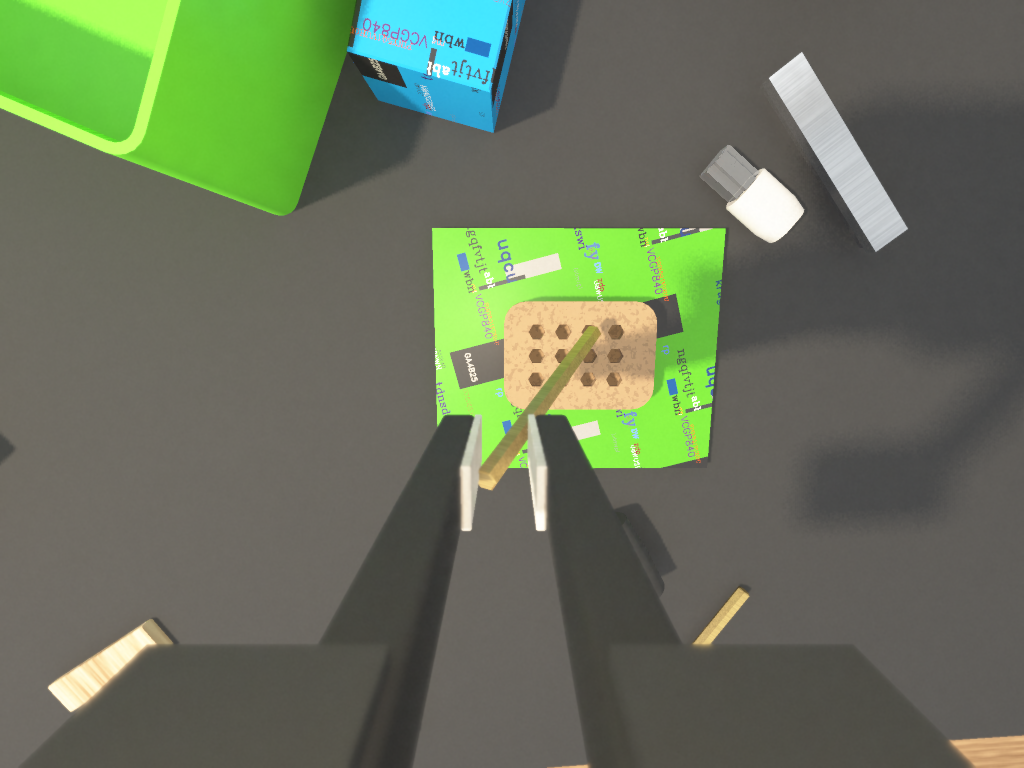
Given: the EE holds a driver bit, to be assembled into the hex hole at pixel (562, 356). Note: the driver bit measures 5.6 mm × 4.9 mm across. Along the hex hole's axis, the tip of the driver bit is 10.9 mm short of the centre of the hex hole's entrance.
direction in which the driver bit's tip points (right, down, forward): [0.44, -0.49, 0.76]
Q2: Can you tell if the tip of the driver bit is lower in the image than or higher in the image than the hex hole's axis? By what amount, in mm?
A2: higher, 9 mm
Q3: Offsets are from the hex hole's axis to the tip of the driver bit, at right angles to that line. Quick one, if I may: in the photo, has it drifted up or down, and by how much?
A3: Up, 9 mm
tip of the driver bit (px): (593, 332)
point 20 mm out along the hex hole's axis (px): (570, 363)
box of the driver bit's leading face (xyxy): [585, 325, 601, 339]
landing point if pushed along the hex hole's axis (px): (588, 330)
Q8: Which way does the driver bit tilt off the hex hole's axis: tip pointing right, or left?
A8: right
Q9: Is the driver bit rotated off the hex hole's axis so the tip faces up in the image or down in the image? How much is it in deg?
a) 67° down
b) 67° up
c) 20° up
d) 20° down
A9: c
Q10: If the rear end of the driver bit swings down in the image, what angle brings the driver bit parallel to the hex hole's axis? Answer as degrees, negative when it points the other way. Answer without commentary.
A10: -20
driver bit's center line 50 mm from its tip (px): (535, 411)
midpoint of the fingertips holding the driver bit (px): (504, 437)
